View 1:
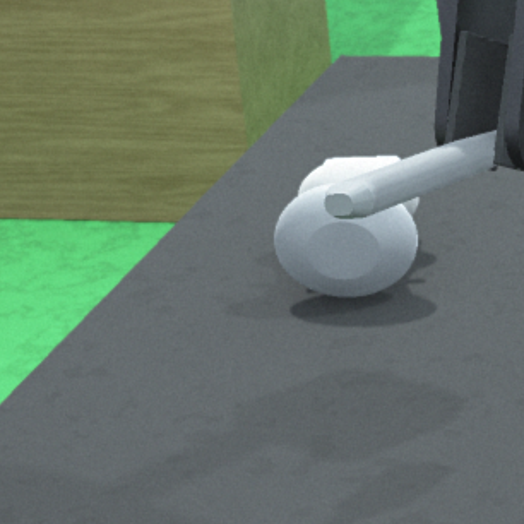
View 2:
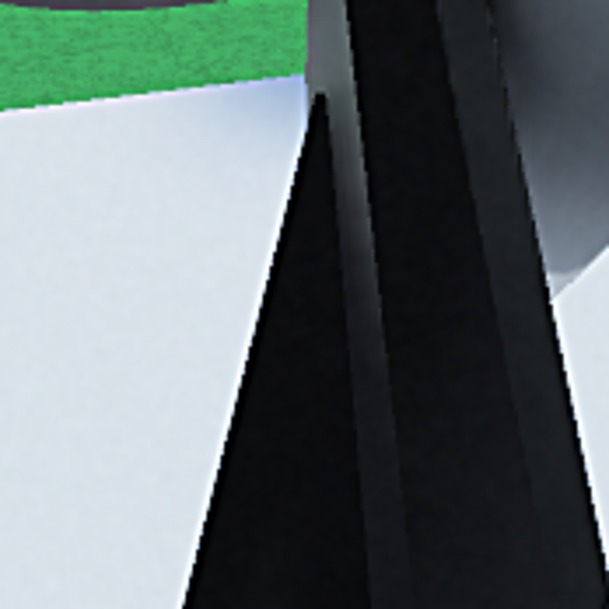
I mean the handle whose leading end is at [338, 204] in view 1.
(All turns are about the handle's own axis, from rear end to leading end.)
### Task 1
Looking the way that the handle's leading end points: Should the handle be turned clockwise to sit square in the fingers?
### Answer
No
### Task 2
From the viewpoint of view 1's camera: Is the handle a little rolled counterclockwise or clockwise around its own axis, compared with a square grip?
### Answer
Counterclockwise
